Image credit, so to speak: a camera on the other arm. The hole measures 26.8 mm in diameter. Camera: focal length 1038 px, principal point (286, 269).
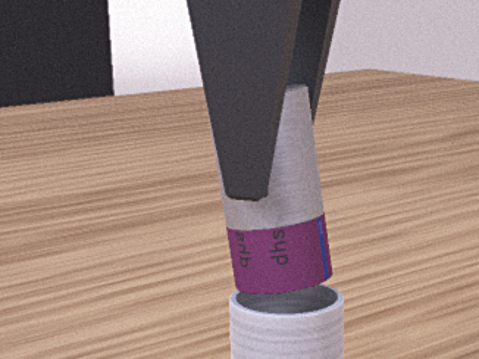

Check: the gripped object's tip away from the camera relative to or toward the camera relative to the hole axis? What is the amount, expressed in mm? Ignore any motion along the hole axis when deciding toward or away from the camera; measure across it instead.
Away, 5 mm

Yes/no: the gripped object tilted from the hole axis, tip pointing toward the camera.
Yes

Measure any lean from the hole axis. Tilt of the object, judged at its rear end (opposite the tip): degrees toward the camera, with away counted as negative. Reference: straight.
-4°

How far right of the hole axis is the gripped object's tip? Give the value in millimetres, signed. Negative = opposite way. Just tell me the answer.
-1

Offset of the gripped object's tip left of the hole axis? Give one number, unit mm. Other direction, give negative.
1

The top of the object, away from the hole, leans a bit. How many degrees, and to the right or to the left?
8° to the left

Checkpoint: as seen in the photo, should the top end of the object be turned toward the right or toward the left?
right
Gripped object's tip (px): (284, 281)
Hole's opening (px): (286, 296)
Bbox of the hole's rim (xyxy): [235, 281, 337, 314]
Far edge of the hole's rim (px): (286, 281)
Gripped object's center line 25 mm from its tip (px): (270, 188)
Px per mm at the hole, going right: 3.8
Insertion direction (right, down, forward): [0.01, 0.96, 0.29]
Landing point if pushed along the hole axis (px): (284, 290)
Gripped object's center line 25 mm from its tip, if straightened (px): (283, 188)
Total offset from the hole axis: 5 mm
